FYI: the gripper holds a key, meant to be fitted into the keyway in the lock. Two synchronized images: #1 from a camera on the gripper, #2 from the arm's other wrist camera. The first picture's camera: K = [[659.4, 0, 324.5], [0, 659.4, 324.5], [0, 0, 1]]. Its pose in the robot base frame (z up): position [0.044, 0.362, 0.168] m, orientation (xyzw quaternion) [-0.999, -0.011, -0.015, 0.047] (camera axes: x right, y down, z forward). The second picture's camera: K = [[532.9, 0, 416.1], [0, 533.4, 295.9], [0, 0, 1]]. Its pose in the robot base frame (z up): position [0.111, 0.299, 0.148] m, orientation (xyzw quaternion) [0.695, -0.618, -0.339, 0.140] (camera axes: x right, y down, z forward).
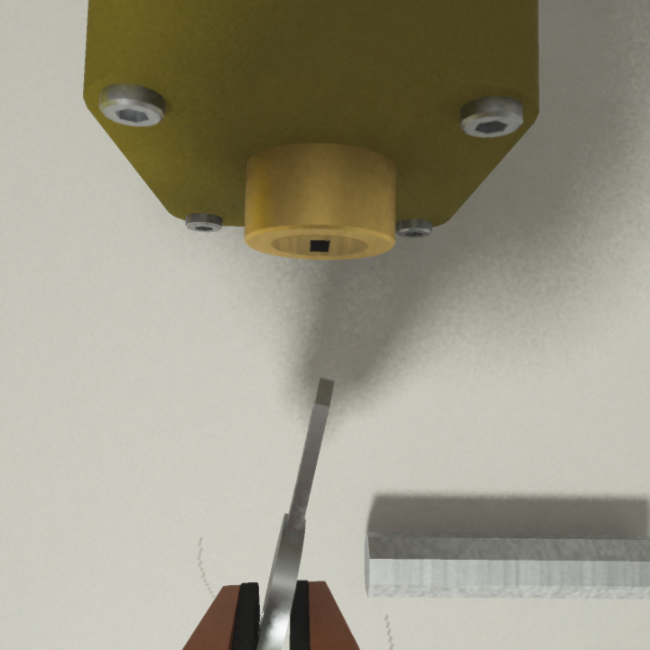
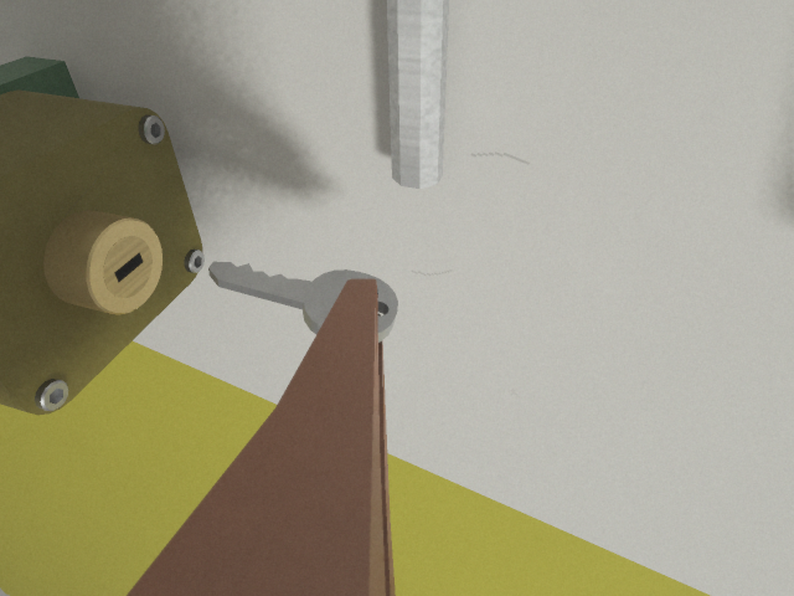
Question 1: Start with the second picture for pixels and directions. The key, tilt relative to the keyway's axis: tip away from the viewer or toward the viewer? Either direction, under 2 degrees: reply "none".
toward

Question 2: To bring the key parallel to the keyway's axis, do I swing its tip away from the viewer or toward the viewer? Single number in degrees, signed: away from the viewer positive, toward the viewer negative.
13

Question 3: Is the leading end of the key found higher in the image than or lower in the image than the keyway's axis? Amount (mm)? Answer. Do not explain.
higher, 3.2 mm

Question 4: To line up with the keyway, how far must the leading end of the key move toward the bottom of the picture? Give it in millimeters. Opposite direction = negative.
3.2

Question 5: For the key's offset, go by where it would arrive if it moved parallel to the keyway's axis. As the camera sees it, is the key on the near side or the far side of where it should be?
the far side

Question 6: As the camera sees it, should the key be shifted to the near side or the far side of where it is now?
the near side

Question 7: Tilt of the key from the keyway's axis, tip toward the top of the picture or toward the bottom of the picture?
up

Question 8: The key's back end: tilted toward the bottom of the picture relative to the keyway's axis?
yes

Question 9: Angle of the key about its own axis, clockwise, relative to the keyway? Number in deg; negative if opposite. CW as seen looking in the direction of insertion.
0
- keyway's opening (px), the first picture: (319, 246)
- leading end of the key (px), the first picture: (326, 379)
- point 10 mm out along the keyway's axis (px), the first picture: (318, 321)
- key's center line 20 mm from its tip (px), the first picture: (294, 524)
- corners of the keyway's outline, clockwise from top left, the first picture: (310, 239), (330, 240), (328, 251), (309, 251)
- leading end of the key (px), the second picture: (211, 268)
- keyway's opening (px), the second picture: (129, 267)
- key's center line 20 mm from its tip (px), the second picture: (308, 295)
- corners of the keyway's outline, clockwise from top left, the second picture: (113, 272), (139, 252), (143, 261), (118, 282)
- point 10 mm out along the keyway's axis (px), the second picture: (171, 276)
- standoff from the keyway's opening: 17.4 mm
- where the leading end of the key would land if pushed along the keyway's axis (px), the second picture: (137, 252)
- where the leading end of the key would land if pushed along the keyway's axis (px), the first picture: (329, 251)

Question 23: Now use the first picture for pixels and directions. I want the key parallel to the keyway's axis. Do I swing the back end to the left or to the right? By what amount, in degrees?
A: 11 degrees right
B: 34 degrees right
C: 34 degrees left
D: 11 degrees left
A
